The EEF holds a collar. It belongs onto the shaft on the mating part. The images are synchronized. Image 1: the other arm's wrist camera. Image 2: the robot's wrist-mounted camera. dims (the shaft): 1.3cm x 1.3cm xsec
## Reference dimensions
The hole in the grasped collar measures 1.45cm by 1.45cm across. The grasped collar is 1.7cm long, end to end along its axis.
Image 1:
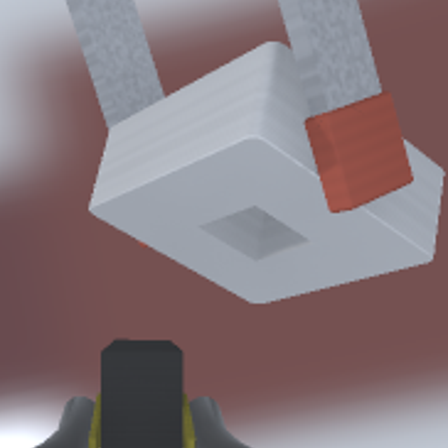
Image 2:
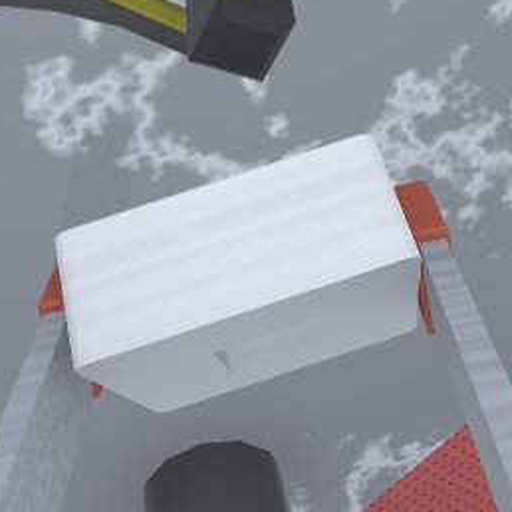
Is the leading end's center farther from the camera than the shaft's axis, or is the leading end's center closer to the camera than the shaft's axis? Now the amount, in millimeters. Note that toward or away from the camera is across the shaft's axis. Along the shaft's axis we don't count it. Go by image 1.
Farther, 8 mm

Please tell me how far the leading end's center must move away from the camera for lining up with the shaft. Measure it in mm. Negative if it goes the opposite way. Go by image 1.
-8

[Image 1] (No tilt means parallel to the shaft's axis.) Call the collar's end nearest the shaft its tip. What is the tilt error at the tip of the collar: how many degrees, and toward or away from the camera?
19° toward the camera

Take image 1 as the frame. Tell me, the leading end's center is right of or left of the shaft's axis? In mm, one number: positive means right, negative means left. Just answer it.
+19

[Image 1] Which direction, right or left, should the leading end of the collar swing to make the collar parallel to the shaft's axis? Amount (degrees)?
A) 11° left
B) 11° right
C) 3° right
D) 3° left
B
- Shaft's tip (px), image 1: [142, 340]
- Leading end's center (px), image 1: [255, 234]
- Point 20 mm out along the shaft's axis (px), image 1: [142, 220]
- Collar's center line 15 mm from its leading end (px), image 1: [270, 161]
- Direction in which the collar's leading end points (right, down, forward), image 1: [-0.21, 0.92, -0.34]
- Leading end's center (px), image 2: [239, 233]
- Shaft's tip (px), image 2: [242, 50]
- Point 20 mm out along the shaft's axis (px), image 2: [252, 141]
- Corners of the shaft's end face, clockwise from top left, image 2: [226, 19], [280, 36], [256, 78], [204, 63]
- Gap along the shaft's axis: 19 mm
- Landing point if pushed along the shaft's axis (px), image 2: [231, 145]
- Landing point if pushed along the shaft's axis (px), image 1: [255, 342]
